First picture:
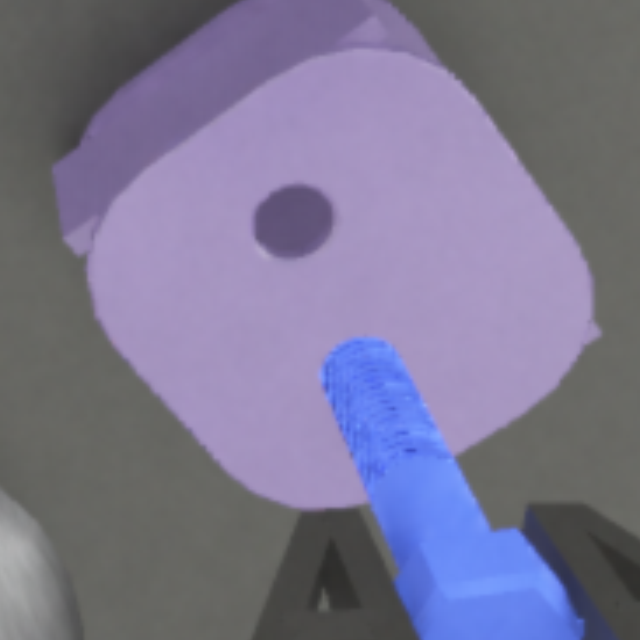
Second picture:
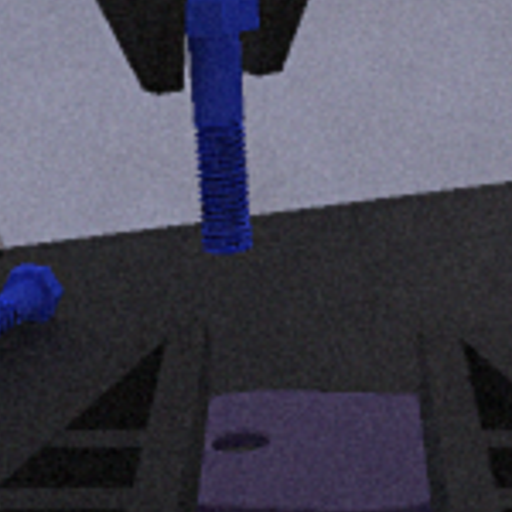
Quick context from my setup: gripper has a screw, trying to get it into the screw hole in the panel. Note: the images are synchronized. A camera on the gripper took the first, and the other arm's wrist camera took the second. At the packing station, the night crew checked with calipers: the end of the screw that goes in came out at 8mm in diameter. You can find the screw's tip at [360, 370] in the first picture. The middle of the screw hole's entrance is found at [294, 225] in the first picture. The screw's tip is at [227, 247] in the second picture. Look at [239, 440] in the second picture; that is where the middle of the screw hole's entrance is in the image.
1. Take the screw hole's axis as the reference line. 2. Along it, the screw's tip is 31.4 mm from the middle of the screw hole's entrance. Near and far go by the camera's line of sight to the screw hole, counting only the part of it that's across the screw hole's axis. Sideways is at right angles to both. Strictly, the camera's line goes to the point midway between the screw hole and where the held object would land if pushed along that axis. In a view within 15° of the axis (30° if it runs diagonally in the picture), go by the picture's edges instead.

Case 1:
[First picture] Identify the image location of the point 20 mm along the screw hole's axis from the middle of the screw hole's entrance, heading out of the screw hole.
[333, 309]

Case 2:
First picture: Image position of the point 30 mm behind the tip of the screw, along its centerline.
[453, 568]

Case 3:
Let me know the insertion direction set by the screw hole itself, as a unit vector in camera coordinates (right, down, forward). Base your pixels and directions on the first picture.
[-0.04, -0.46, 0.89]

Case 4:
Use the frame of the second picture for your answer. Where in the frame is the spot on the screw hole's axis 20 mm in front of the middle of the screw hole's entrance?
[231, 318]

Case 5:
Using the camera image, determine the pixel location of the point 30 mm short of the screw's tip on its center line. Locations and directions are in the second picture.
[214, 54]

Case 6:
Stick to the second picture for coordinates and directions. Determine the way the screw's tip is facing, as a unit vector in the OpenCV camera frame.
[0.05, 0.97, 0.23]

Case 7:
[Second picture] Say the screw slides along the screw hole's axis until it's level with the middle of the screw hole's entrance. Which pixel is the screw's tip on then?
[241, 440]

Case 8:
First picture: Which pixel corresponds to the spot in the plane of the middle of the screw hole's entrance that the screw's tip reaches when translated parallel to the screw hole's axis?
[294, 227]

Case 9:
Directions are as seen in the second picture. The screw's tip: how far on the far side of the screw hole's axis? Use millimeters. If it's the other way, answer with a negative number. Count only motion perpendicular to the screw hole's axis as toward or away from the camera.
-0.3

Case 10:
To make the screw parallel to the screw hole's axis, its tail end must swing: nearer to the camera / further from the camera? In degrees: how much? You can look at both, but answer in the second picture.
0 degrees

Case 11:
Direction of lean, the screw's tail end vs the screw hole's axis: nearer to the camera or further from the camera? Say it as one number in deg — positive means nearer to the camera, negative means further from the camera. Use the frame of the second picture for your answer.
0
